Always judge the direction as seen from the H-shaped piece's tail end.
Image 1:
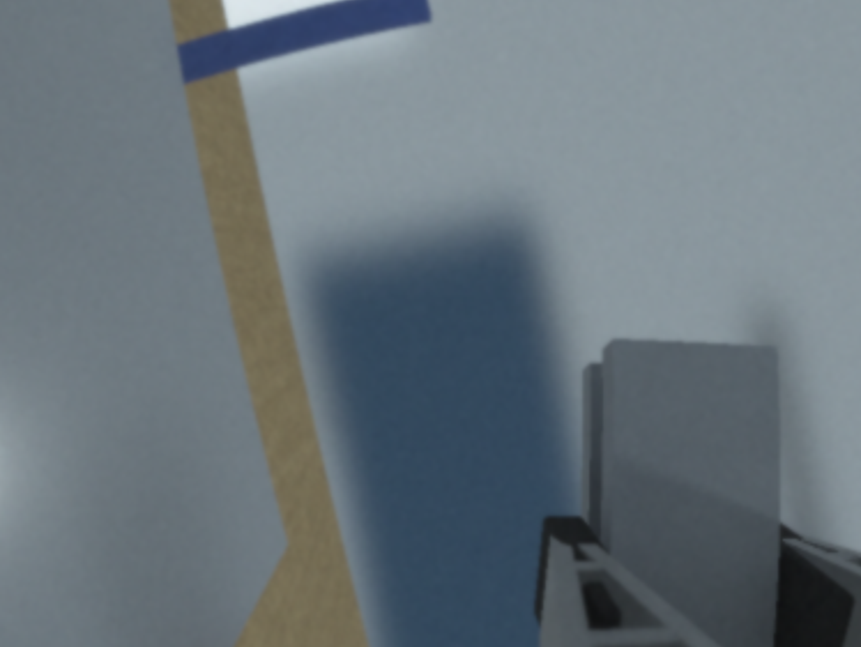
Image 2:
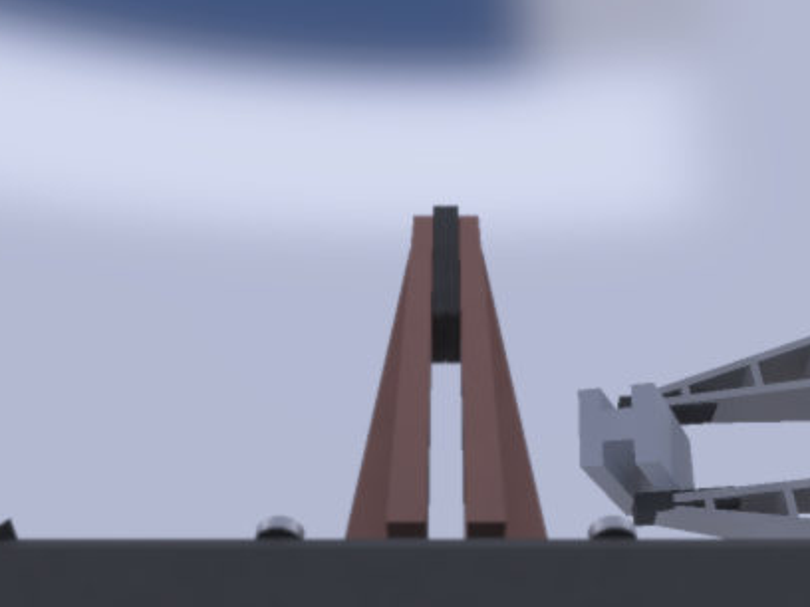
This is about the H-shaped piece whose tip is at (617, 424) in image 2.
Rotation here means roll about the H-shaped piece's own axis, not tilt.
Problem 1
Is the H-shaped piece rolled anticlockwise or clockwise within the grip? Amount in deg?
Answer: 6° anticlockwise
